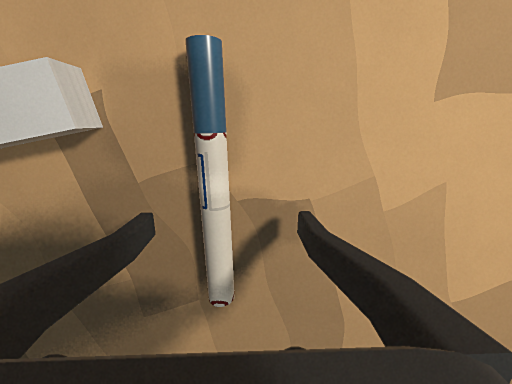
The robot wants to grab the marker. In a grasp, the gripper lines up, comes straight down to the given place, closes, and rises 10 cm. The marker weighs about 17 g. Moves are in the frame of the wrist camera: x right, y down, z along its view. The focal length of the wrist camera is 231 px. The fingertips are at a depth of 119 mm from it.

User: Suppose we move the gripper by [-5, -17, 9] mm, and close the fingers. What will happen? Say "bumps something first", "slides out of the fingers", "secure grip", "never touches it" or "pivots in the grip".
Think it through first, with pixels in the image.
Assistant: Open fingertips: [153, 191] and [286, 190]
Their height above the table: 6 mm
Way in: clear.
The fingers overlap it by 10 mm from their tips.
Width at the pads: 15 mm
Once gripped, the pads press on it head-on.
Weight: about 17 g
Center of mass: [214, 189], 2 mm horizontally from the middle of where it's gripped
The pads can hold that.
Answer: secure grip
